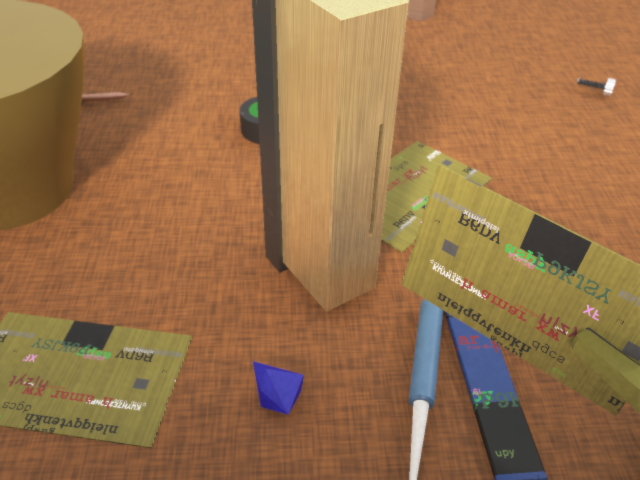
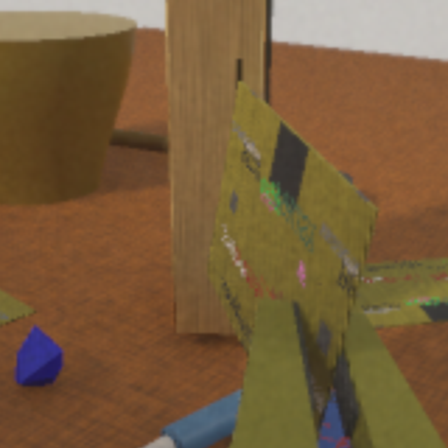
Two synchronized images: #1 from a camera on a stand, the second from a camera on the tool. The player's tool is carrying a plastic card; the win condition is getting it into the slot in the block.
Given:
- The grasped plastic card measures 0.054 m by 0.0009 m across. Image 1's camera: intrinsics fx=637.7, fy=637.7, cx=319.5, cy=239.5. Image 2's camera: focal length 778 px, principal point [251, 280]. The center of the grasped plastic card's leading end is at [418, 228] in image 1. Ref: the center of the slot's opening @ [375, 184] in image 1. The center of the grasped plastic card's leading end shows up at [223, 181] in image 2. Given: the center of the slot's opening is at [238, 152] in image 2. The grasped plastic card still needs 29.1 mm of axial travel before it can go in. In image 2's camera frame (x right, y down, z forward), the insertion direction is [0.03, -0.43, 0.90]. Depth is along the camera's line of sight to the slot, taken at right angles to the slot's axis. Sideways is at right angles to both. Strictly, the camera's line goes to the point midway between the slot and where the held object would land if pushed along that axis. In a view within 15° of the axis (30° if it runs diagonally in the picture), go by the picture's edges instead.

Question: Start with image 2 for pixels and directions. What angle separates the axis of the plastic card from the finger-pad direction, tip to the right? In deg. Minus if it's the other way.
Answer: -15
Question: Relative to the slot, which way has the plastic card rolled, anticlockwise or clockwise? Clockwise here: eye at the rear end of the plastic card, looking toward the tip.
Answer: Clockwise
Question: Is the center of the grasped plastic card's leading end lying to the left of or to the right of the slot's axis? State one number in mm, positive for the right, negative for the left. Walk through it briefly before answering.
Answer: Tip at [223, 181], slot at [238, 152]
Gap along the axis ≈ 29.1 mm
Pushed straight in, it lands at [229, 151]
Its miss has a component of 8.9 px to the left
Scale that way ≈ 3.33 px/mm
Offset = 8.9 / 3.33 = 2.7 mm
=> -2.7
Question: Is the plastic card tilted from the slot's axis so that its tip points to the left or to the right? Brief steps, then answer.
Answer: Tip at [223, 181]
50 mm back along its center line: [278, 263]
If it were straight, that would be at [207, 255]
The difference has a component of 71.2 px to the right
At about 4.74 px/mm, that's 71.2 / 4.74 = 15.0 mm
Its rear end leans asin(15.0 / 50) = 17° that way, so its tip points to the left
=> Left
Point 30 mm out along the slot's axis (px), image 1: [425, 227]
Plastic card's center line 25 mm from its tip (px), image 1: [479, 262]
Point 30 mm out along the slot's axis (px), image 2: [233, 183]
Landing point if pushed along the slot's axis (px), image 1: [370, 186]
